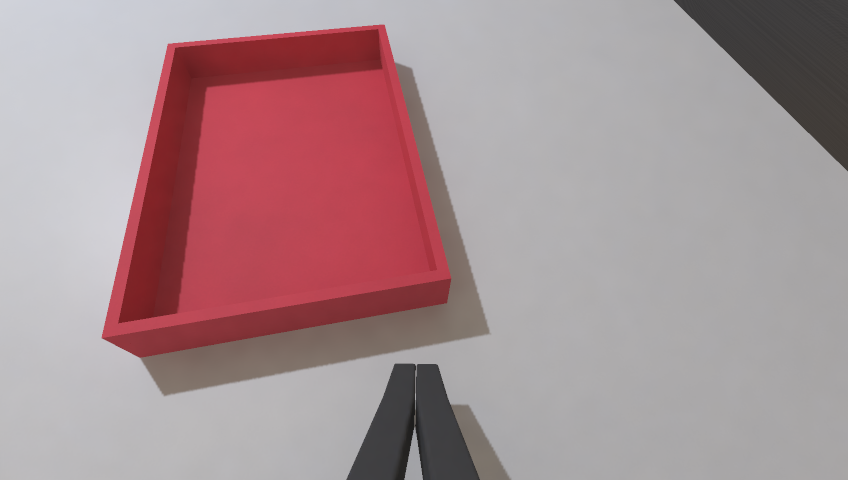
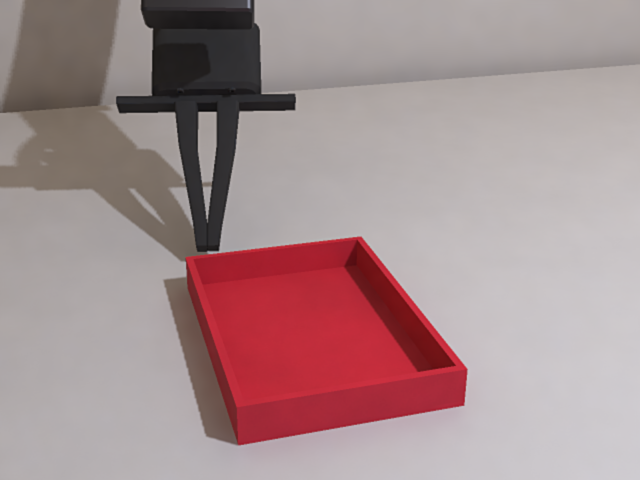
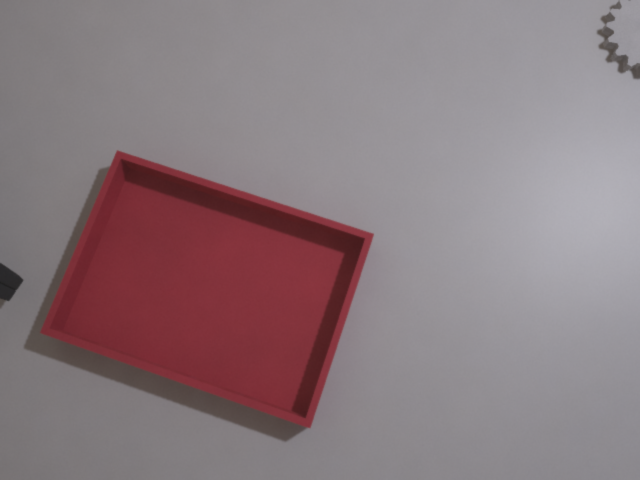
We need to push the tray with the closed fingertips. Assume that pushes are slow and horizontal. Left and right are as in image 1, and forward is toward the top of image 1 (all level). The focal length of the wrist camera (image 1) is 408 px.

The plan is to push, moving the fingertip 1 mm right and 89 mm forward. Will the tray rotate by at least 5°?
Yes

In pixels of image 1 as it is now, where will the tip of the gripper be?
(421, 168)

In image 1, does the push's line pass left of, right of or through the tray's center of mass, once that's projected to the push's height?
Right of it
